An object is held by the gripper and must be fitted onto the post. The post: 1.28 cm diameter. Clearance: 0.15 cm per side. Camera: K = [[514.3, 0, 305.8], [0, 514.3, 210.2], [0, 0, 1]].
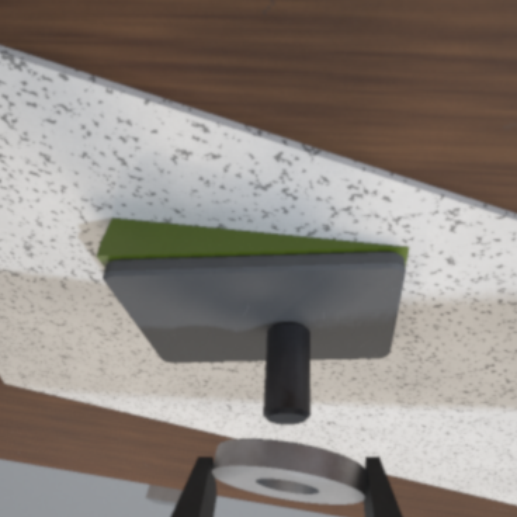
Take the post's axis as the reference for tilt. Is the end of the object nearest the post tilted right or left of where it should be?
right
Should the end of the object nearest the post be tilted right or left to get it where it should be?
left
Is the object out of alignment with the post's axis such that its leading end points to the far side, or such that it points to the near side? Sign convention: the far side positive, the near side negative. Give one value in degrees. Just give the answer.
0
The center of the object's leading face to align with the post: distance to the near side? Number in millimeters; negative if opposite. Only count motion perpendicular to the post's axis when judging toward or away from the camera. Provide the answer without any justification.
-0.2
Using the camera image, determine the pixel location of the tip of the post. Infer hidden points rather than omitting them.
(286, 419)
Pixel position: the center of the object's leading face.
(291, 460)
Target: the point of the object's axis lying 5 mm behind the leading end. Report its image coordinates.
(288, 482)
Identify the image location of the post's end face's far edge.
(286, 425)
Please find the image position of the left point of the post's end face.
(266, 419)
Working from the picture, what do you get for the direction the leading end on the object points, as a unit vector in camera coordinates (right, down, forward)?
[0.14, -0.78, 0.61]
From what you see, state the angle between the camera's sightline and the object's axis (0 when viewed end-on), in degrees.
78
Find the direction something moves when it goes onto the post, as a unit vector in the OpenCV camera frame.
[0.00, -0.79, 0.61]
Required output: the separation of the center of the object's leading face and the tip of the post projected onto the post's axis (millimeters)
10.0
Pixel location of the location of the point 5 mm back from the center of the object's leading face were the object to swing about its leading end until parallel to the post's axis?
(290, 482)
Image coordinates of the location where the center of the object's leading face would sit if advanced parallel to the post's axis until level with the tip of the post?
(291, 419)
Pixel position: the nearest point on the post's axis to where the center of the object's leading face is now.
(285, 460)
